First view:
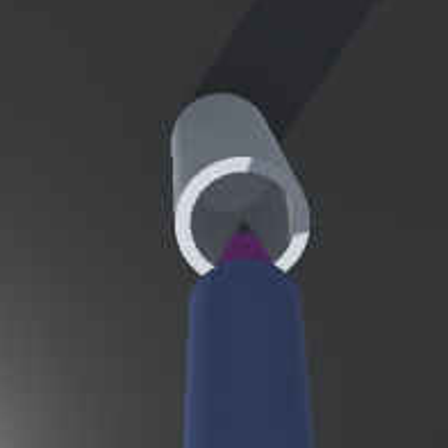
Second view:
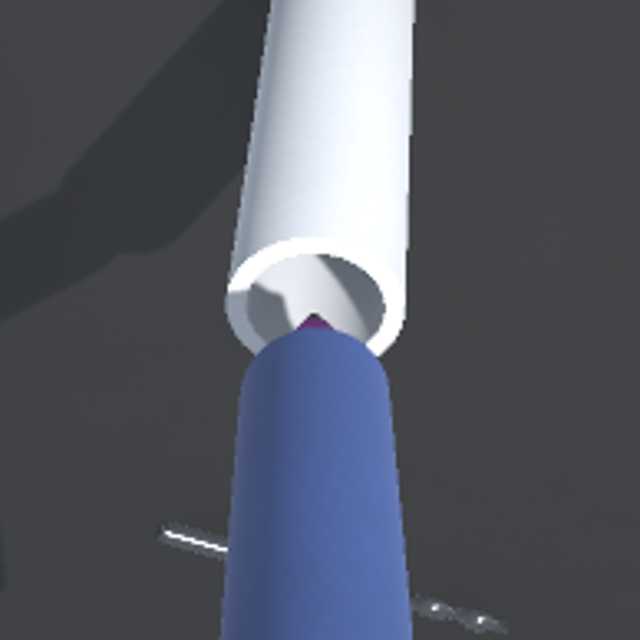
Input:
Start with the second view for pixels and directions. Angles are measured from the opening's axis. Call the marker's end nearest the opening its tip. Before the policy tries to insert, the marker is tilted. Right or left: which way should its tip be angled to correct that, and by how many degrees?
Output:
Right, 2 degrees
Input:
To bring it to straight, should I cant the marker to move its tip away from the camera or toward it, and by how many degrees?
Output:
Tip toward the camera, 20°
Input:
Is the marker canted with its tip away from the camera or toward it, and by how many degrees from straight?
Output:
Tip away from the camera, 20°
